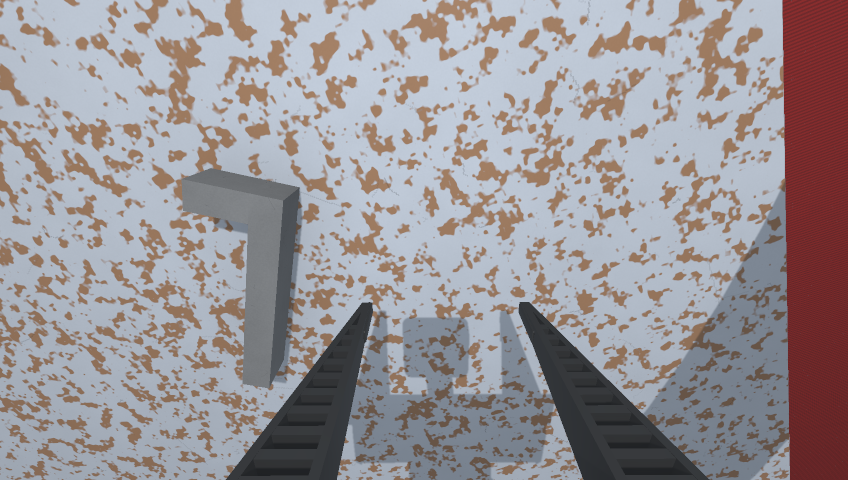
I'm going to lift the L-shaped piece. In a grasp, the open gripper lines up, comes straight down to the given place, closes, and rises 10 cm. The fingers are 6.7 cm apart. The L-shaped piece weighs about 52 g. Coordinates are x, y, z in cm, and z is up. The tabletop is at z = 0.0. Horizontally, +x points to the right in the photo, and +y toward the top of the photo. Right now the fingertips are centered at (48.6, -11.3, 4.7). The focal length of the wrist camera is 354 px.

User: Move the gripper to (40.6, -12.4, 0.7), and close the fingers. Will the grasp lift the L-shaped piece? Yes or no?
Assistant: Yes

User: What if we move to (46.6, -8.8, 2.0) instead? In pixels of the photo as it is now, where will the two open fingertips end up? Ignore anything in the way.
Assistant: (337, 233) and (471, 233)

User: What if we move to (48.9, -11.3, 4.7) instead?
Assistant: (378, 307) and (524, 307)

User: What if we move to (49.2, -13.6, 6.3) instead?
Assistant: (383, 372) and (535, 371)

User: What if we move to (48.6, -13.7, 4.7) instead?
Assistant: (375, 348) and (513, 348)

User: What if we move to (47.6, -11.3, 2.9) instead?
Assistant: (358, 287) and (490, 287)

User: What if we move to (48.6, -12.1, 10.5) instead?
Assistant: (349, 431) and (561, 431)
